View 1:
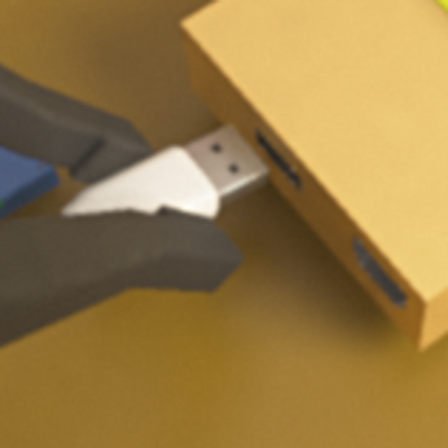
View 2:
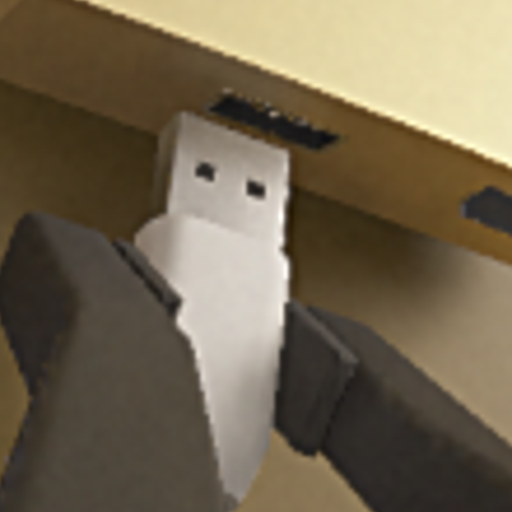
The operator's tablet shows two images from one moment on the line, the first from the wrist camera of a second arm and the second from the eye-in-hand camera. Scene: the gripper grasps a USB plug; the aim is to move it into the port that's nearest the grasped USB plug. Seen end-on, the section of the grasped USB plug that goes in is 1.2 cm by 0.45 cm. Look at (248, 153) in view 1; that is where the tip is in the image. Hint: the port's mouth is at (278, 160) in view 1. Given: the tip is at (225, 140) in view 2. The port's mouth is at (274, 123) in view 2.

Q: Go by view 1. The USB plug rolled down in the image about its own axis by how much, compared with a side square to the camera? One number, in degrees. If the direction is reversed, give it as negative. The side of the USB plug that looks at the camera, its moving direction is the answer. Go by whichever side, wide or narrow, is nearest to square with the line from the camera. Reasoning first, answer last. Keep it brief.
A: Across its tip, its midline runs from (229, 130) to (268, 176)
Square to the camera, that would run from (233, 124) to (263, 182)
So it's rolled about 28° up in the image
=> -28

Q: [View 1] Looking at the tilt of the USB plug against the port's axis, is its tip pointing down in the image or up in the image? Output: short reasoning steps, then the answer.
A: Tip at (248, 153)
20 mm back along its center line: (157, 199)
If it were straight, that would be at (159, 212)
The difference has a component of 11.3 px up in the image
At about 5.64 px/mm, that's 11.3 / 5.64 = 2.0 mm
Its tail end leans asin(2.0 / 20) = 6° that way, so its tip points down in the image
=> down

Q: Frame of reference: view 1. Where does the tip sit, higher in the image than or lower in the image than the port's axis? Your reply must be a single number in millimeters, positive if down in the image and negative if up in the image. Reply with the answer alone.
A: -4.1

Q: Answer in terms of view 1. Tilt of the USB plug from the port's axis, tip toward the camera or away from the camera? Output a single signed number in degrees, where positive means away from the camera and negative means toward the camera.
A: +10

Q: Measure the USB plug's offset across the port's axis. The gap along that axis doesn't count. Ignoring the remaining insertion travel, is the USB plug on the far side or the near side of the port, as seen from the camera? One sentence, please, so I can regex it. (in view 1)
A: It is on the far side.

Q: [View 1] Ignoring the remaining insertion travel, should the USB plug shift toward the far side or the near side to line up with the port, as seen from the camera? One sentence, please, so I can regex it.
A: It should shift toward the near side.
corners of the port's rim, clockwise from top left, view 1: (258, 130), (299, 177), (299, 189), (259, 143)
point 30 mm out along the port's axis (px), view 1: (143, 249)
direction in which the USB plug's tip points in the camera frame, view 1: [0.74, -0.44, 0.51]
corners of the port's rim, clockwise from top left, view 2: (206, 109), (228, 94), (341, 137), (317, 151)
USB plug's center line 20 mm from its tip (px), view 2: (203, 324)
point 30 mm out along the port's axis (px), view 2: (217, 419)
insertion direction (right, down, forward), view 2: [0.24, -0.94, 0.24]
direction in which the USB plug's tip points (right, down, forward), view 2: [0.20, -0.88, 0.44]
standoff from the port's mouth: 3.4 mm
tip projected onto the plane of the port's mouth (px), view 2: (231, 108)
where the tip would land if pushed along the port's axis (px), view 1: (263, 143)
